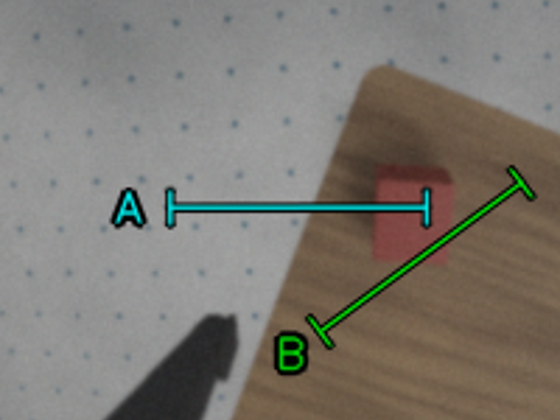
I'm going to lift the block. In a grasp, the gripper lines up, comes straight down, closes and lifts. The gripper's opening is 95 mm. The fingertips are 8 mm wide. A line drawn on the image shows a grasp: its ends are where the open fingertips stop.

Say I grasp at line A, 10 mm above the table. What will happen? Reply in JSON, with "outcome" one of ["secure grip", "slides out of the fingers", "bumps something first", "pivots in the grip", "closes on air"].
{"outcome": "bumps something first"}
